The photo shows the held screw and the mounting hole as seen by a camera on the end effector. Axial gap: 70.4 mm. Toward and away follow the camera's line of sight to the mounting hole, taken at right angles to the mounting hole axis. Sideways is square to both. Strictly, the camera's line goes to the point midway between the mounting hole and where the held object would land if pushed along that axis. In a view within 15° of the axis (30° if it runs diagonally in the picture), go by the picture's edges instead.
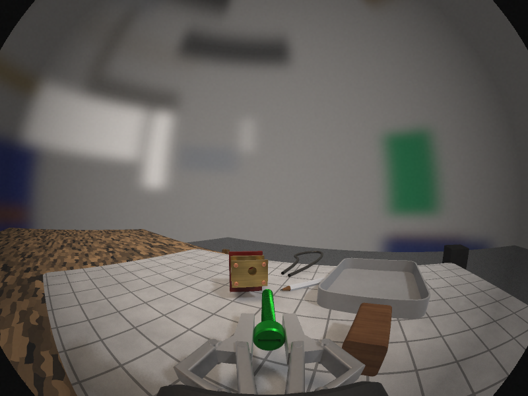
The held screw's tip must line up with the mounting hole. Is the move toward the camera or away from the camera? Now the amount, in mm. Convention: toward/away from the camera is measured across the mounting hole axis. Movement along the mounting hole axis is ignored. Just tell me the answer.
away, 0.4 mm
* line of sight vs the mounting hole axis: 21°
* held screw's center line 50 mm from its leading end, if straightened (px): [284, 322]
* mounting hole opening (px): [252, 271]
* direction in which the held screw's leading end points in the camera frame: [0.00, 0.05, 1.00]
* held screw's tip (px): [267, 293]
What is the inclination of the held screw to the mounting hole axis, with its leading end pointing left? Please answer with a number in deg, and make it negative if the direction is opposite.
-11
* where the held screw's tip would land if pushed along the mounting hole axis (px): [254, 269]
